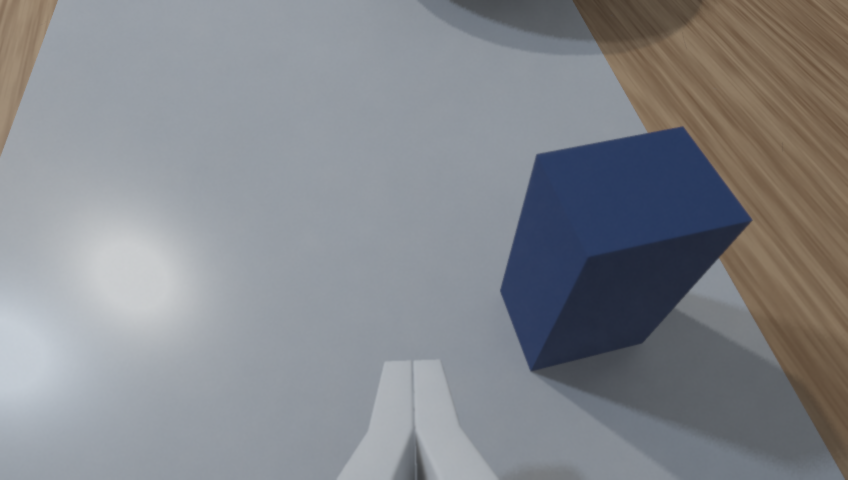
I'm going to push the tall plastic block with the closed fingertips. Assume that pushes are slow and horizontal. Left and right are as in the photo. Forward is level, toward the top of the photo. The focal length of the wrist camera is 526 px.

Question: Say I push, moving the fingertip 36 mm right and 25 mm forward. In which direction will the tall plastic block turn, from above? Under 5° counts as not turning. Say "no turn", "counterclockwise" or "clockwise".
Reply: no turn
